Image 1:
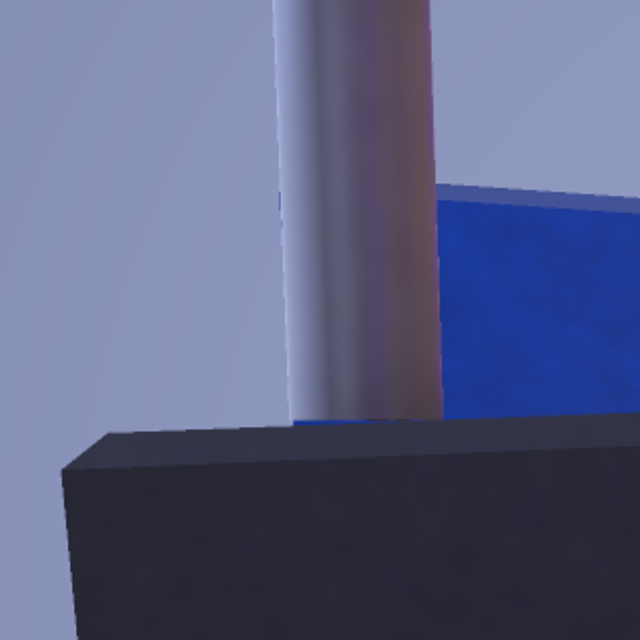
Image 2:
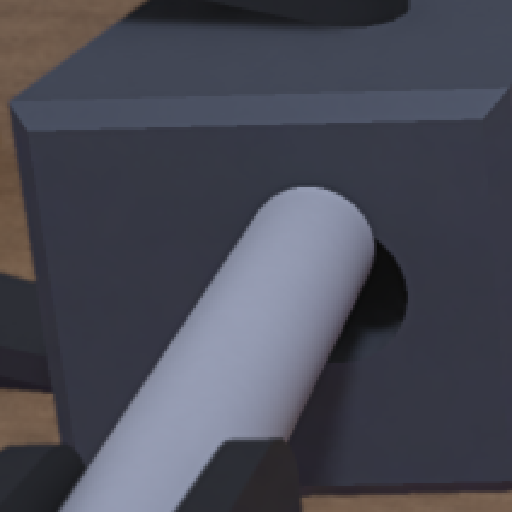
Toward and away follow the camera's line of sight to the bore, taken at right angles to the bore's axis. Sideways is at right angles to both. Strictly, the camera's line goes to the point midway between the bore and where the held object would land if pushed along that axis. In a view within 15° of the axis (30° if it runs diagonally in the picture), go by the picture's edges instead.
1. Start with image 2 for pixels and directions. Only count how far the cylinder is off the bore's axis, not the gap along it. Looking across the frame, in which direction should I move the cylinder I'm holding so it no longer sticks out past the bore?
To the right.
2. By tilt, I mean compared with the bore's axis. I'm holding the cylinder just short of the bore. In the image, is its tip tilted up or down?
Up
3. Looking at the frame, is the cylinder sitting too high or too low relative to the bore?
Too high
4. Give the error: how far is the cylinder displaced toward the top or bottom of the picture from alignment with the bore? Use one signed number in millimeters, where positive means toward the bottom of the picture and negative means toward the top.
-3 mm
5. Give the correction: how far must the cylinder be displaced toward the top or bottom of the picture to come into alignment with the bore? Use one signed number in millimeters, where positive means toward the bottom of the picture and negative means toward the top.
+3 mm
